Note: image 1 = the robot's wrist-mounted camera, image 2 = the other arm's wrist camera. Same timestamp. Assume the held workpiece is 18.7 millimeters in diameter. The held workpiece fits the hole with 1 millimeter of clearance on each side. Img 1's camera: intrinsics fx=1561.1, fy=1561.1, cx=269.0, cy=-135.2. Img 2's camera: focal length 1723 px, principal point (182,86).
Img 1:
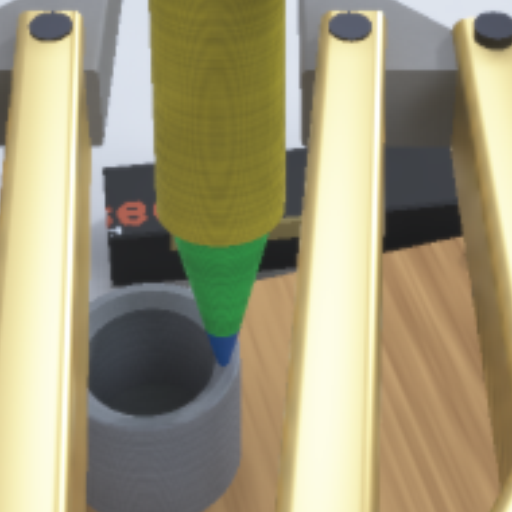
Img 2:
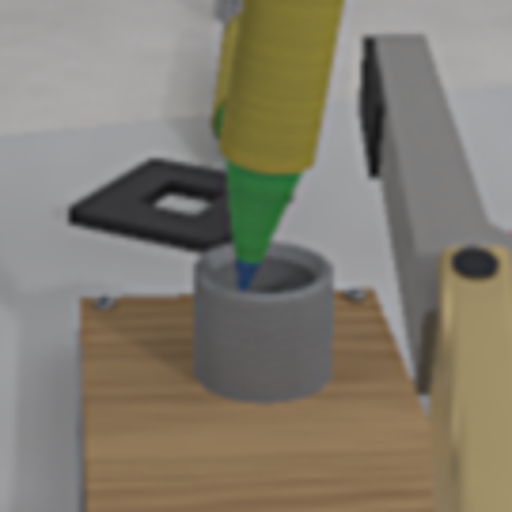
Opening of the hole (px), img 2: (263,267)
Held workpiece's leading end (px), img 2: (242,289)
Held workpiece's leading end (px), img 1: (223,361)
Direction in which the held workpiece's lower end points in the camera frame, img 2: [-0.14, 0.93, 0.33]
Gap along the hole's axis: 0 mm
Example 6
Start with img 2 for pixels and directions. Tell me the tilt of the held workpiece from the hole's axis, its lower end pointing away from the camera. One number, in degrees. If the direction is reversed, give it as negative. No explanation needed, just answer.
1
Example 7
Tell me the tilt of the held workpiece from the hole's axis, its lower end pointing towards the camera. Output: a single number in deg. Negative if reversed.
-1
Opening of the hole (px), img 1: (148,352)
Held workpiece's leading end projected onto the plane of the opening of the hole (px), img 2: (242,290)
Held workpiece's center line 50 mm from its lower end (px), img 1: (218,81)
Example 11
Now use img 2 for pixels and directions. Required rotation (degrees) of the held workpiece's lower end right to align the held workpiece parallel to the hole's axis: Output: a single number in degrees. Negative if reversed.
9
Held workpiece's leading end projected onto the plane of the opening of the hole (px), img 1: (223,363)
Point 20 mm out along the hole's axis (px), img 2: (264,175)
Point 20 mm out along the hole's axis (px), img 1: (142,260)
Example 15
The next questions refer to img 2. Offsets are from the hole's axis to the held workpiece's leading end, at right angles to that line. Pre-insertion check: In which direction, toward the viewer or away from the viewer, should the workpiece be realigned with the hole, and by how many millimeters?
Away from the viewer, 11 mm
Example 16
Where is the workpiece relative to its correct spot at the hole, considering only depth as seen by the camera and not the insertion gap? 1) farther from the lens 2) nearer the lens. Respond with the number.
2
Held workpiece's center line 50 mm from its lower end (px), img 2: (284,50)
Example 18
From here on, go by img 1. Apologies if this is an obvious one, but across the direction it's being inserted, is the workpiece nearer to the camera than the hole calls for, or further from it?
nearer
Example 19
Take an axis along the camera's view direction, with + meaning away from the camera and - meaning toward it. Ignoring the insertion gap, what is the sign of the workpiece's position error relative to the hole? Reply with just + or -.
-
